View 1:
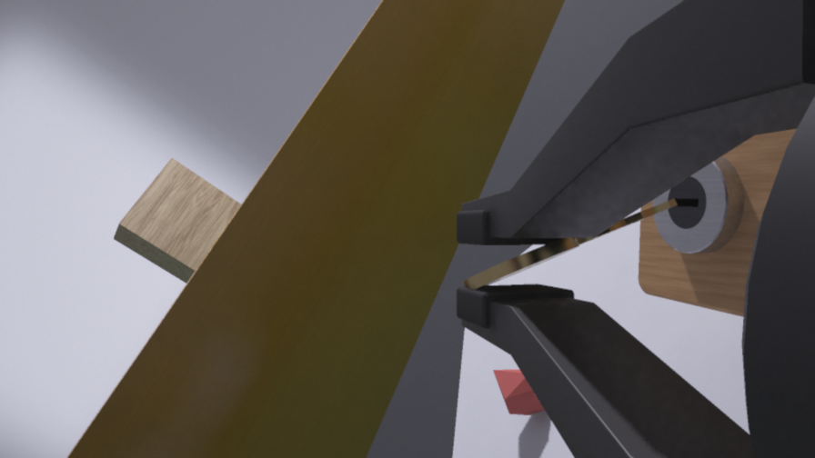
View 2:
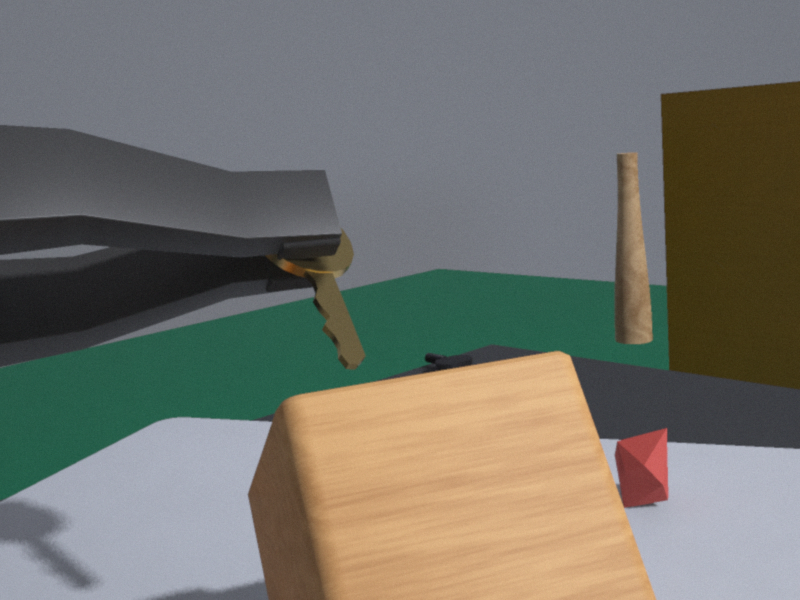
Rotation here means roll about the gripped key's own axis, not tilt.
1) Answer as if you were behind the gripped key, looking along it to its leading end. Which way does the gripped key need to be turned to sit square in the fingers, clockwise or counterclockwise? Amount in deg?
Clockwise, 15°
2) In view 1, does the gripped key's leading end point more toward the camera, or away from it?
Away
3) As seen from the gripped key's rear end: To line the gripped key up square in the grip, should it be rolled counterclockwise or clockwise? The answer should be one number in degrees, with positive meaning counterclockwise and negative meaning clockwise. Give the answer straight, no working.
-15
